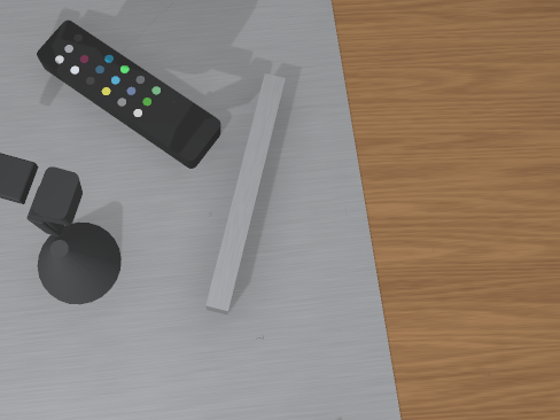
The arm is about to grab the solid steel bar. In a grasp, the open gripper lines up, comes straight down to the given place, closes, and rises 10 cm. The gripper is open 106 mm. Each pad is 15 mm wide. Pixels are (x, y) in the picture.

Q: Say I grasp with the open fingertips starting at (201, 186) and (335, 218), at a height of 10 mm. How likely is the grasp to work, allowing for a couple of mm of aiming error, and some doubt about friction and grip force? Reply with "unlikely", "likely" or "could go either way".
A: likely
